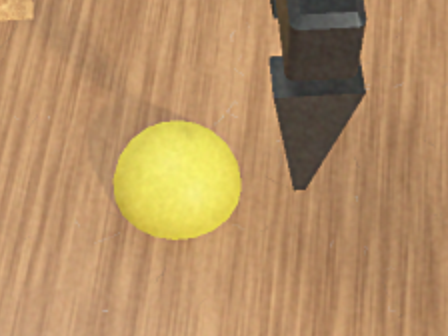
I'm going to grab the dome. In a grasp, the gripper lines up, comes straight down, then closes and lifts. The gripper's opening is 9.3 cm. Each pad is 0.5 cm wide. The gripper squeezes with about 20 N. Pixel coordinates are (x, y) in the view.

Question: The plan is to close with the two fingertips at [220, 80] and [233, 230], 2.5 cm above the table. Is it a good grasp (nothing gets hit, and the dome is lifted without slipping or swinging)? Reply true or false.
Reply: false
